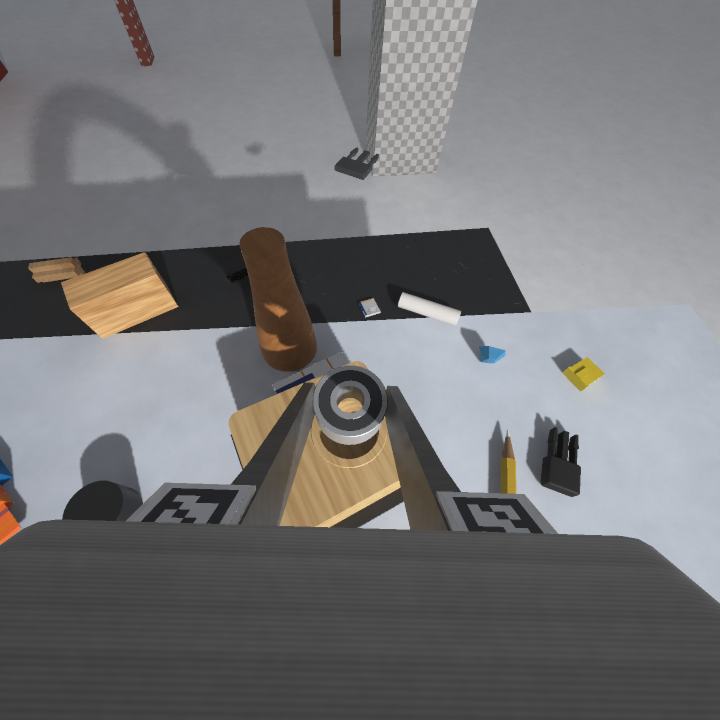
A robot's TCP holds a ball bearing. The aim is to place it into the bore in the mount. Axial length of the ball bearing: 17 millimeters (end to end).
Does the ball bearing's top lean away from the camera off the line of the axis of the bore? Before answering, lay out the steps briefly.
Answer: Leading end at (350, 410)
10 mm back along its center line: (350, 403)
If it were straight, that would be at (350, 402)
The difference has a component of 1.7 px towards the camera
At about 2.02 px/mm, that's 1.7 / 2.02 = 0.8 mm
Its top leans asin(0.8 / 10) = 5° that way, so its leading end points away from the camera
=> No
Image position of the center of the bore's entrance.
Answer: (349, 428)
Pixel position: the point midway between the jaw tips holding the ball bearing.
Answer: (350, 397)
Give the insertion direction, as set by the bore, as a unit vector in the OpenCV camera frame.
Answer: [-0.04, 0.50, 0.86]
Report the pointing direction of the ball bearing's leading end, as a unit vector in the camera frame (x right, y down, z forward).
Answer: [-0.04, 0.43, 0.90]
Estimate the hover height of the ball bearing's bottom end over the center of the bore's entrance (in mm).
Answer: 30.0 mm
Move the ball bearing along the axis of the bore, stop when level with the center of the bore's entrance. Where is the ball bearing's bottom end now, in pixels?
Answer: (349, 430)
